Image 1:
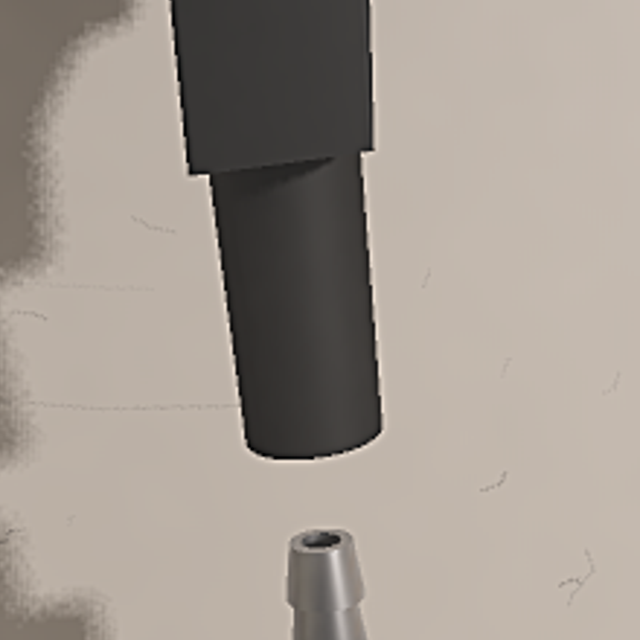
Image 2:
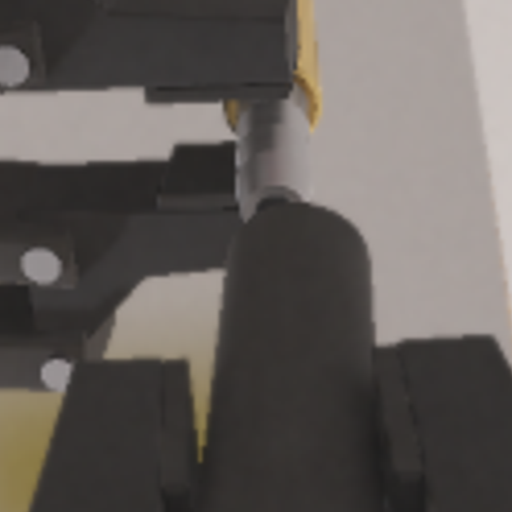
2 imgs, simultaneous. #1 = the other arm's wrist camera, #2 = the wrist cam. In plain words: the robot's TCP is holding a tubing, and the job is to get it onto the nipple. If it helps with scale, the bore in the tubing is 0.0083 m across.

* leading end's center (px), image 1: (313, 436)
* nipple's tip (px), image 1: (320, 540)
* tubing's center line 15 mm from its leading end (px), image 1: (296, 280)
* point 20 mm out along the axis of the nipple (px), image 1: (303, 338)
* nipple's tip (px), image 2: (274, 213)
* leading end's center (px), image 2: (298, 264)
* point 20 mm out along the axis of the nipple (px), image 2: (276, 322)
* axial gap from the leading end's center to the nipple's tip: 10.0 mm
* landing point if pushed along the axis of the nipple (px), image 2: (295, 213)
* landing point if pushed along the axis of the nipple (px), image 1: (321, 532)
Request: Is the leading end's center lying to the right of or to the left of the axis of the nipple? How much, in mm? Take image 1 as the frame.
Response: 0.2 mm right
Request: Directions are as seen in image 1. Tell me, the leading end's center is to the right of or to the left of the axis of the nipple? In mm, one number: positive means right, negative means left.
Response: +0.2
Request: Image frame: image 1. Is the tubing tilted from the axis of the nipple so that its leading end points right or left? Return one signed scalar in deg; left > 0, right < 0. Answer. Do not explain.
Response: -1
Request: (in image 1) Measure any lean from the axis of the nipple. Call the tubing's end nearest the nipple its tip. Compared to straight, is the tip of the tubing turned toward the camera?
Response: No
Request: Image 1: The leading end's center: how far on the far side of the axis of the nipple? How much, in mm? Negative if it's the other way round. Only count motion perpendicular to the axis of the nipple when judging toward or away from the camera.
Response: +2.0
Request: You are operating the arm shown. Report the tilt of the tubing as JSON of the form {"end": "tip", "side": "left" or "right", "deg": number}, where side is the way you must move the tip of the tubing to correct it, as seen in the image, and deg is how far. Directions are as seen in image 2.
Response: {"end": "tip", "side": "left", "deg": 2}
